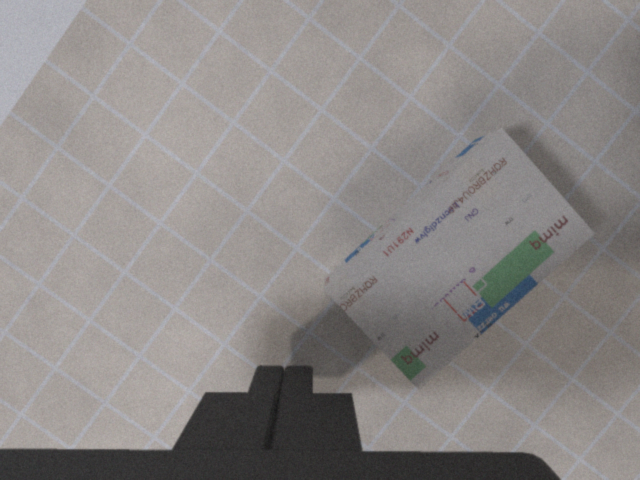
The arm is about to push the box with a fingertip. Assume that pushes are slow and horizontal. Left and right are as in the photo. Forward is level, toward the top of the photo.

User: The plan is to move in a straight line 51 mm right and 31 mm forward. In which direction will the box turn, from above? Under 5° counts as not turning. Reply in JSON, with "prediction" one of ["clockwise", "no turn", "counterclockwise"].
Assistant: {"prediction": "counterclockwise"}
